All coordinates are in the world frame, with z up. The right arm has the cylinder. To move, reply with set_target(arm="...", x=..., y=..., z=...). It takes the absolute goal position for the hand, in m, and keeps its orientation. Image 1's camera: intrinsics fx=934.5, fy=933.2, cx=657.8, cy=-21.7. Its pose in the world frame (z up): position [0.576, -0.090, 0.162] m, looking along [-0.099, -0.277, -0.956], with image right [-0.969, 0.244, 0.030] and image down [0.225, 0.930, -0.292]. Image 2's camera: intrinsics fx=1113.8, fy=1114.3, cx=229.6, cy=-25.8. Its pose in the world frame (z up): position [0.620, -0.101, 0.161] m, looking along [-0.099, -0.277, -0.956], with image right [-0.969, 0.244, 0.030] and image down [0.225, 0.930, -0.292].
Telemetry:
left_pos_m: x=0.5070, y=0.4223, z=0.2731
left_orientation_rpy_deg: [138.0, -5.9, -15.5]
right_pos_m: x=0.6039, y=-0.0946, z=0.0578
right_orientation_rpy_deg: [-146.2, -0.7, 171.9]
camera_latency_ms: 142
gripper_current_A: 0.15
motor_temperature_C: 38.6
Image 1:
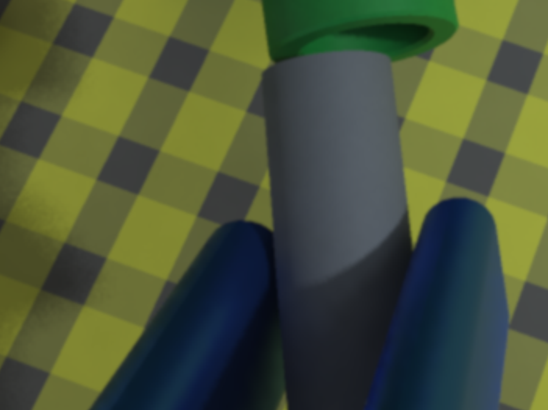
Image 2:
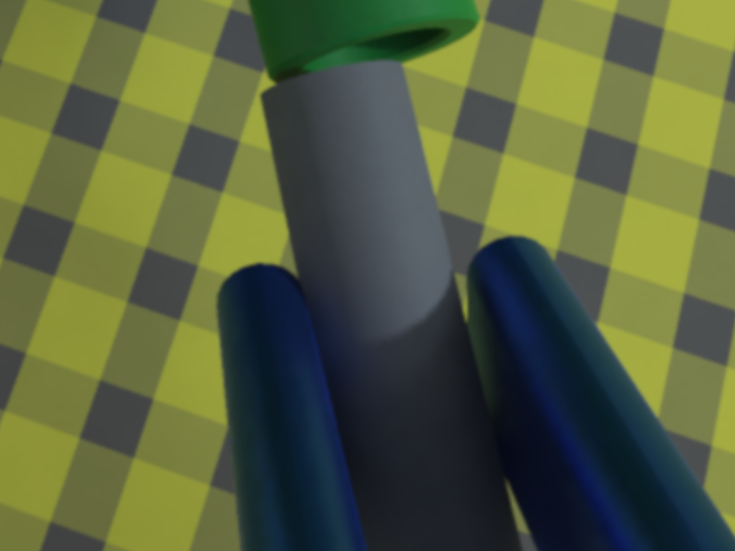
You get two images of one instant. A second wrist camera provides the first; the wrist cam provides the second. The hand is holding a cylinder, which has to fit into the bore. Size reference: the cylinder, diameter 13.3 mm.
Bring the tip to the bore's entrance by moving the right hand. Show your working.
Now at x=0.6039, y=-0.0946, z=0.0578
Move by x=-0.0046, y=-0.0015, z=0.0000
x: 0.6039 - 0.0046 = 0.5993
y: -0.0946 - 0.0015 = -0.0961
z: 0.0578 + 0.0000 = 0.0578
Answer: set_target(arm="right", x=0.5993, y=-0.0961, z=0.0578)
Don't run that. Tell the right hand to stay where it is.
set_target(arm="right", x=0.6039, y=-0.0946, z=0.0578)
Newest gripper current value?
0.15 A
